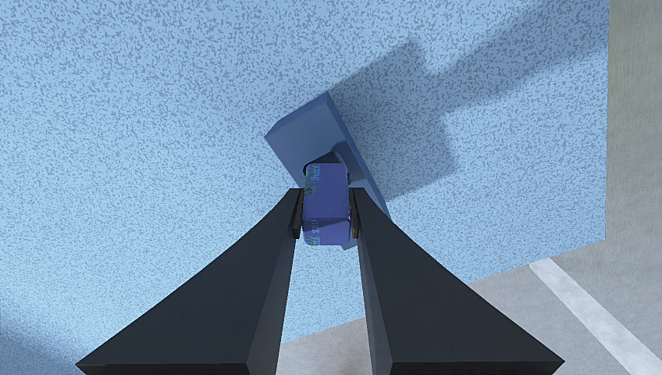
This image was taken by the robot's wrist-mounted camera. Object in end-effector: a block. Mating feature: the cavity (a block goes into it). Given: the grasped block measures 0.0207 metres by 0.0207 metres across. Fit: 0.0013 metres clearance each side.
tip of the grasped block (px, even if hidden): (326, 177)
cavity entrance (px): (328, 175)
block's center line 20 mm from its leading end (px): (326, 205)
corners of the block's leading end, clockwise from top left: (307, 163), (345, 163), (343, 189), (310, 189)
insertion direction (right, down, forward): [0.00, -0.49, 0.87]
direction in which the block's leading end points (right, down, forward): [-0.01, -0.71, 0.70]
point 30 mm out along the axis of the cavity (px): (327, 204)
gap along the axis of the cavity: 6 mm
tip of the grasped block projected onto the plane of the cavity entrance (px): (326, 172)

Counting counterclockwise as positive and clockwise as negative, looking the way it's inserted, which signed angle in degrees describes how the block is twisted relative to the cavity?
-28°

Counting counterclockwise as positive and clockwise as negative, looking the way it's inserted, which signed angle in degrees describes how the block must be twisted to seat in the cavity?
28°

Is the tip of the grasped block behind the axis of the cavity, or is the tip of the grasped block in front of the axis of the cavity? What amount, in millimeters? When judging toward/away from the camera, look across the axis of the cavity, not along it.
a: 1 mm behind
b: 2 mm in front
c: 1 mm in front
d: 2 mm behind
b

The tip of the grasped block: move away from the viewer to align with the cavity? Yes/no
yes

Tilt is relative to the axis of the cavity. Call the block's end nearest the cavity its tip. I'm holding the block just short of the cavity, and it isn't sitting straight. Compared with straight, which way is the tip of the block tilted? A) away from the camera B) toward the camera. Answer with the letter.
B
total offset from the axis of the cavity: 2 mm
